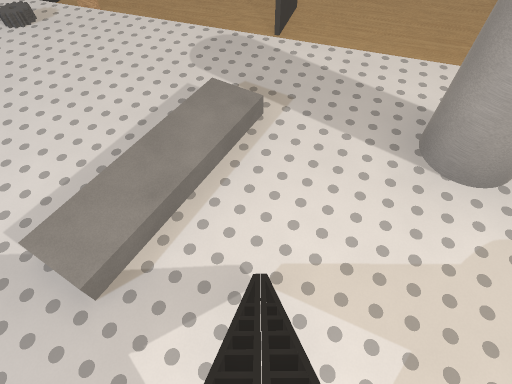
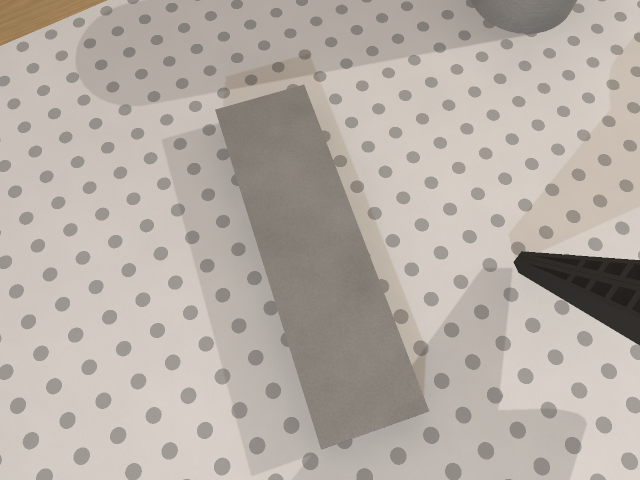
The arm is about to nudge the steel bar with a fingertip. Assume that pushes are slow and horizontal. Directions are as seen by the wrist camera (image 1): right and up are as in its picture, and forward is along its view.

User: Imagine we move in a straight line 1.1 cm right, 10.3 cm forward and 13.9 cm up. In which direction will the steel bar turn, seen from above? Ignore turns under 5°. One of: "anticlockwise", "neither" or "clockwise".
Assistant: neither
